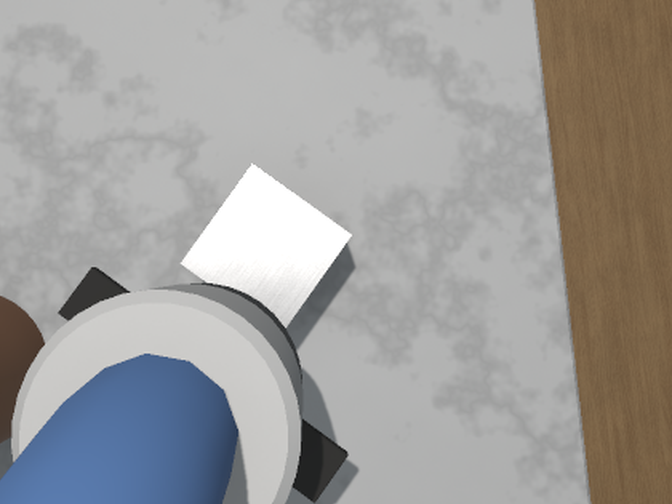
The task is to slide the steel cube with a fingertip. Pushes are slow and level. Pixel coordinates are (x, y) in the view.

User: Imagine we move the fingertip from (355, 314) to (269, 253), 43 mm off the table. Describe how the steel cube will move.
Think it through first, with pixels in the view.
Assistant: In the view, it goes mostly left.
The center of mass is at (269, 250).
The push's line passes through the center of mass.
Pushing left, through the center of mass, slides it with almost no turn.
Answer: It slides along with almost no turn.
